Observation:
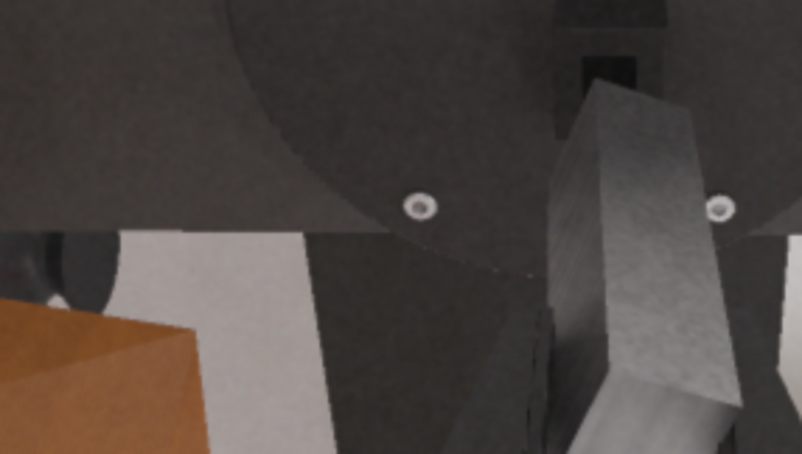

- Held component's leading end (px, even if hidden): (616, 111)
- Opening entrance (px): (609, 87)
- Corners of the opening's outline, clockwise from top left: (582, 55), (637, 56), (636, 118), (582, 118)
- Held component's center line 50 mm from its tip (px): (636, 381)
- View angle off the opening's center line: 31°
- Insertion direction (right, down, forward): [-0.01, -0.52, 0.85]
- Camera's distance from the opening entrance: 16.6 cm
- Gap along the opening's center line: 3.5 mm
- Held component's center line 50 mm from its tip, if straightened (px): (607, 399)
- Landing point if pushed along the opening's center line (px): (616, 96)
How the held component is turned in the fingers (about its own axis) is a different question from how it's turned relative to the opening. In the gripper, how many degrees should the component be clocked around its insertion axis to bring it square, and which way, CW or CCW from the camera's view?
22° CCW
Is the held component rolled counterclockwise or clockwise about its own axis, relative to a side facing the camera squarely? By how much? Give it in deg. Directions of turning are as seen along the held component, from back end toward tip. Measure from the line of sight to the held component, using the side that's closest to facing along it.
Clockwise, 26°
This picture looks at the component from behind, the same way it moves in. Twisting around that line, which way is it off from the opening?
Clockwise.
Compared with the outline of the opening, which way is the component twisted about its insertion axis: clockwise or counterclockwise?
It's twisted clockwise.
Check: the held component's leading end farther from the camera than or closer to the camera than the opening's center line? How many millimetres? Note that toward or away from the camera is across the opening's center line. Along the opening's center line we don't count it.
Farther, 1.3 mm
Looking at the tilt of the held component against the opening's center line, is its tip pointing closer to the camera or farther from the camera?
Farther
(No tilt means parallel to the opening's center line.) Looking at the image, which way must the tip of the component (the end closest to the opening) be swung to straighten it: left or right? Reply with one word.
right
